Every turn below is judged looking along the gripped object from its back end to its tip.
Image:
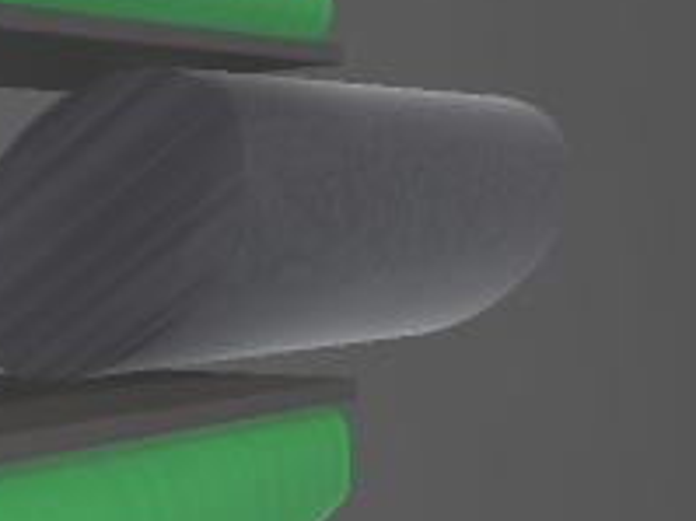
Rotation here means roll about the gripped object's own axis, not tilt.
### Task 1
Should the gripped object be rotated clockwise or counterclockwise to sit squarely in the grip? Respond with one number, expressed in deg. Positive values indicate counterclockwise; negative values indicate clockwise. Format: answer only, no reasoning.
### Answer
-30.1
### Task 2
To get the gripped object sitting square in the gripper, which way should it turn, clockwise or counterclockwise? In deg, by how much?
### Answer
30.1° clockwise
